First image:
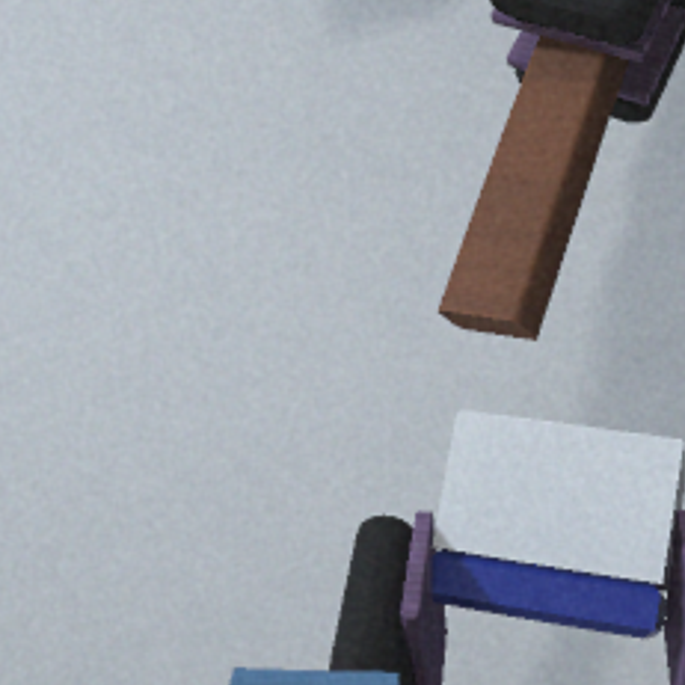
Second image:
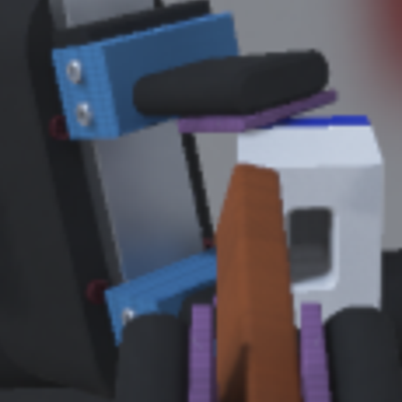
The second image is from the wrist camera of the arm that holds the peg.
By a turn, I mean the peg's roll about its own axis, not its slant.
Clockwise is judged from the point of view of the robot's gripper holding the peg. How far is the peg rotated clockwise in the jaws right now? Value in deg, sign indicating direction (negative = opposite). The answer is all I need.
16

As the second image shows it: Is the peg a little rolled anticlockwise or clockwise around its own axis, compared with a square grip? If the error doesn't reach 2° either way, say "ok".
clockwise

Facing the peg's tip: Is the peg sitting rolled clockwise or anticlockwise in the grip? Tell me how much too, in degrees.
anticlockwise, 16°
